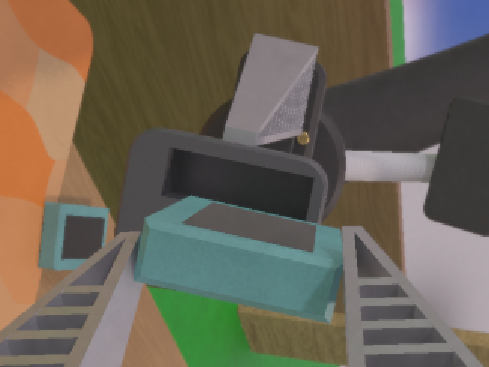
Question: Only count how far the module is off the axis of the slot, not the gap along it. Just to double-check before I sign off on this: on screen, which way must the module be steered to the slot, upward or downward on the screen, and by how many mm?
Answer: Upward, 11.6 mm

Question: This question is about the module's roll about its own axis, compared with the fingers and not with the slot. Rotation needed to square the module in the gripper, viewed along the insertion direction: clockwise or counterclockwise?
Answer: Counterclockwise

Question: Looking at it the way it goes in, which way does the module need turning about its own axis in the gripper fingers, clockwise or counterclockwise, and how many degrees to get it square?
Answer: 14° counterclockwise

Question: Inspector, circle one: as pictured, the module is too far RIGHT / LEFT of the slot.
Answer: Right
